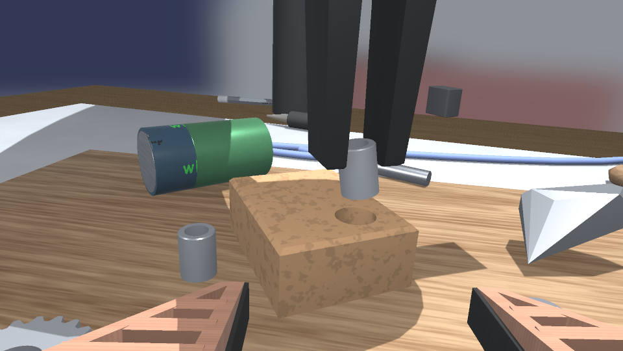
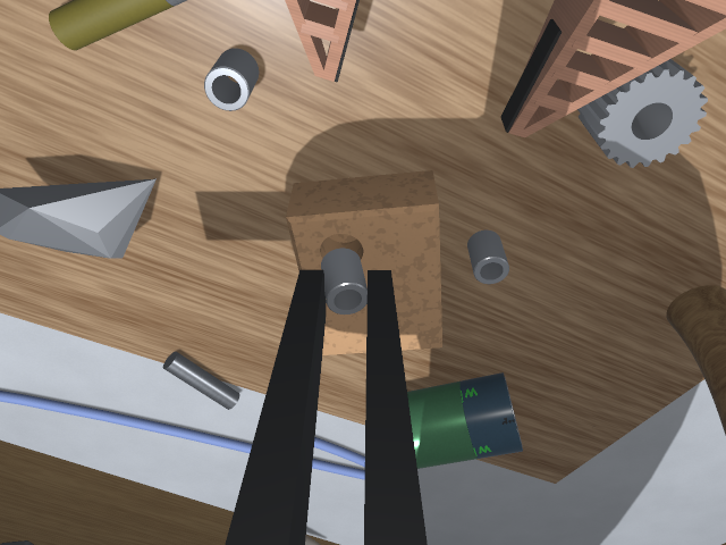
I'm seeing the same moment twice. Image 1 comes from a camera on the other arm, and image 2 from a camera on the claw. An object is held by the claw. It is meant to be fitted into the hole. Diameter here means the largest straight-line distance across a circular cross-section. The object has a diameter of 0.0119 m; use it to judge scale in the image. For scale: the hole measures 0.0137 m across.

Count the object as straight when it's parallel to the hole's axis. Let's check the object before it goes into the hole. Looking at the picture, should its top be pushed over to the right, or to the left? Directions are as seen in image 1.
Right
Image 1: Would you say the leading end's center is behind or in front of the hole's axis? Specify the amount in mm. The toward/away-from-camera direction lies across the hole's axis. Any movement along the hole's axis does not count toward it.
2.2 mm in front
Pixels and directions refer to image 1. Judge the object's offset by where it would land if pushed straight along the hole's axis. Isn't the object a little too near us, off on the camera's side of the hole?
Yes
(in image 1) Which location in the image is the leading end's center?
[360, 191]
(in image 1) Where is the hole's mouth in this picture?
[355, 215]
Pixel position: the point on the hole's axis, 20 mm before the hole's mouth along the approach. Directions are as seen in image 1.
[360, 157]
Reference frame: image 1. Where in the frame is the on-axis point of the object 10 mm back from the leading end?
[357, 161]
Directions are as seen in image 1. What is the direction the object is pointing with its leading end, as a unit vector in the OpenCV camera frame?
[0.12, 0.92, 0.36]
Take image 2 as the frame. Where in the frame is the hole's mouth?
[341, 251]
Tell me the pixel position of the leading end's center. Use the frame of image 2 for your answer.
[340, 264]
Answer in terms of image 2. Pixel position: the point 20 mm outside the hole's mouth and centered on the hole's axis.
[338, 293]
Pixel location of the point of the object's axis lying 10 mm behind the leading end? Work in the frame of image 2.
[345, 286]
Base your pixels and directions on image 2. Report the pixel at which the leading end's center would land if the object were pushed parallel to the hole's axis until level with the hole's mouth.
[342, 245]
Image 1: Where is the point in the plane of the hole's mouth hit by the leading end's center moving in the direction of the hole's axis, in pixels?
[357, 218]
